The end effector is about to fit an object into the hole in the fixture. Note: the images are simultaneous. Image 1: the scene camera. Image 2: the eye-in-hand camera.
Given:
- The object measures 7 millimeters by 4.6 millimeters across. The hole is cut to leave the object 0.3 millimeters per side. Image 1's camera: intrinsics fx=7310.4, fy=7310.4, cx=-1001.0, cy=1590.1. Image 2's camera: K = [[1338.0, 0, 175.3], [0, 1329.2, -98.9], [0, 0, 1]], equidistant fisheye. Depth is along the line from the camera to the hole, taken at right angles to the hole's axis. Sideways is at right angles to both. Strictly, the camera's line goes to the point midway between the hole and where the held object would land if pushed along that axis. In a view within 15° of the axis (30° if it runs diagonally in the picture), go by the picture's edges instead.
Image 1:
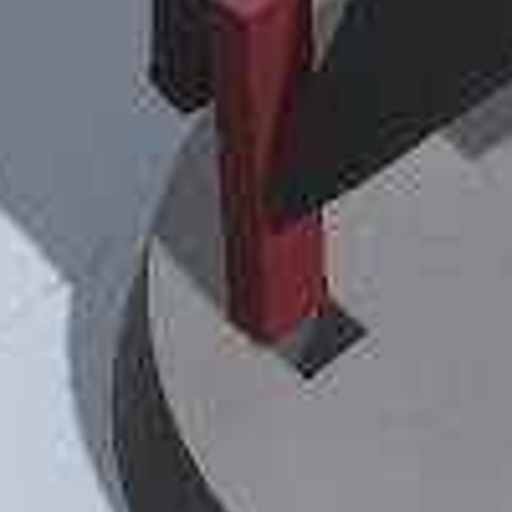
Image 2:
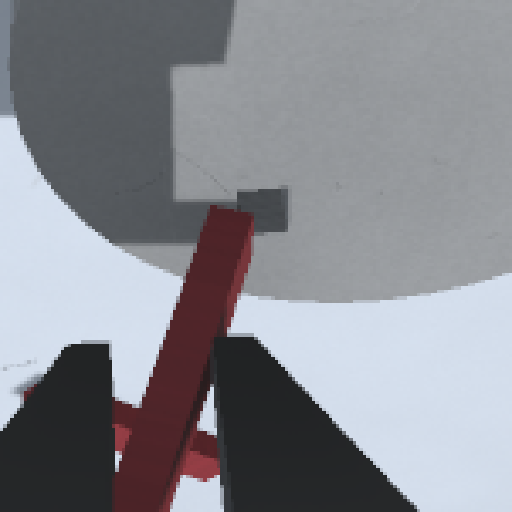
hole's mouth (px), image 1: (315, 335)
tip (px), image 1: (278, 312)
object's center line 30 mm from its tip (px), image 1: (261, 40)
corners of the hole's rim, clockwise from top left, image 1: (262, 340), (325, 291), (369, 331), (306, 381)
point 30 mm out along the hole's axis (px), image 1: (391, 131)
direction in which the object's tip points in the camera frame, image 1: [0.18, 0.60, 0.78]
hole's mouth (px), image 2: (263, 212)
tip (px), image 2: (231, 229)
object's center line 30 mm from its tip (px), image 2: (148, 476)
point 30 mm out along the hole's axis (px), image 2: (295, 465)
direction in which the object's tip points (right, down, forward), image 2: [0.28, -0.61, 0.75]
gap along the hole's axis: 1 mm
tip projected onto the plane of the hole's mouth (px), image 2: (231, 222)
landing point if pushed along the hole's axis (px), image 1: (276, 318)
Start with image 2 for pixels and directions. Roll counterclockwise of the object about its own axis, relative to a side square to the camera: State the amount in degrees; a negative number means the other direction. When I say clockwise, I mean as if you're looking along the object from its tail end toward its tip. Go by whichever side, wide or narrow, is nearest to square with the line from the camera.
+10
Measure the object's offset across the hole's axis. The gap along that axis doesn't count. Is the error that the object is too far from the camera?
Yes
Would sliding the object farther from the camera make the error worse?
Yes
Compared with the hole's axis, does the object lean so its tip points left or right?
right
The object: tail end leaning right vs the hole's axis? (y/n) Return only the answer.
no
